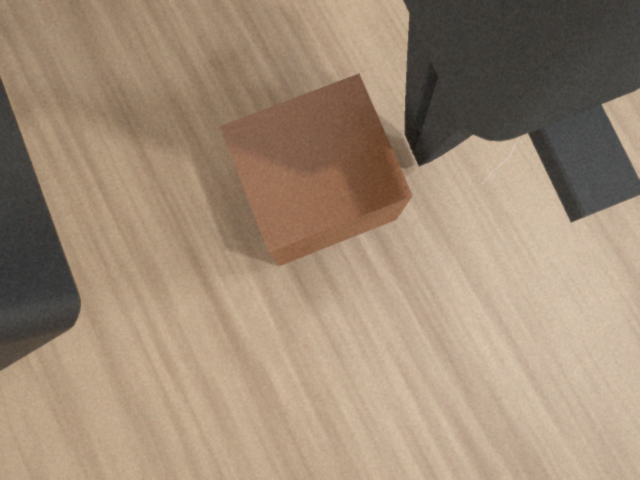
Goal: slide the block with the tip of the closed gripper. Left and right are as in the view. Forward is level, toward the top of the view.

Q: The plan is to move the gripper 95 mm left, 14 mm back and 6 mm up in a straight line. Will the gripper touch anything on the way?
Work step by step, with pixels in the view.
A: Path of the gripper's tip: (416, 149) to (160, 182)
Height above the table: 7 mm to 13 mm
After 12 mm, a finger hits the block at (385, 135).
Answer: Yes.
